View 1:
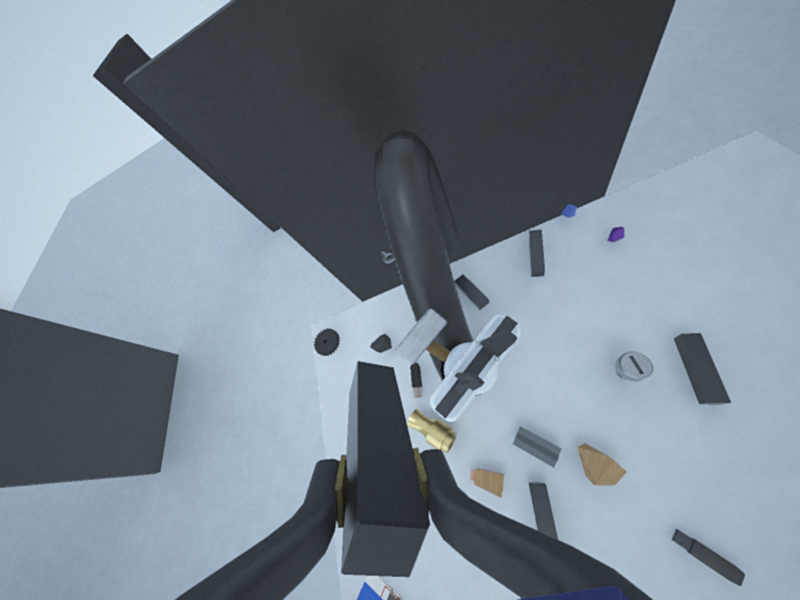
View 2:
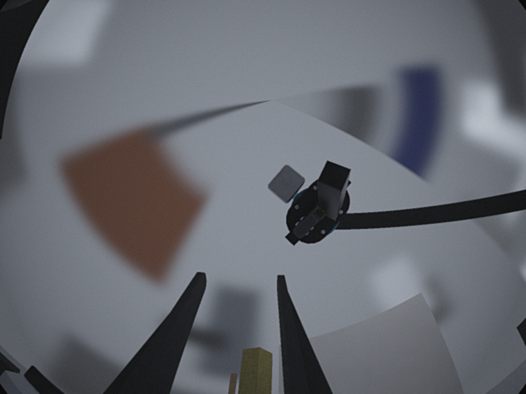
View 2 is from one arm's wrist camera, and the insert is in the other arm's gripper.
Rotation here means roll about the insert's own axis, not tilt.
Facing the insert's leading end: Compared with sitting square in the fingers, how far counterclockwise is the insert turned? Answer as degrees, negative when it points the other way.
17

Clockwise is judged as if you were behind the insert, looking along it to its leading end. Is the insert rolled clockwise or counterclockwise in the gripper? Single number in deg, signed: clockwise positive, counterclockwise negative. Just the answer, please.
17
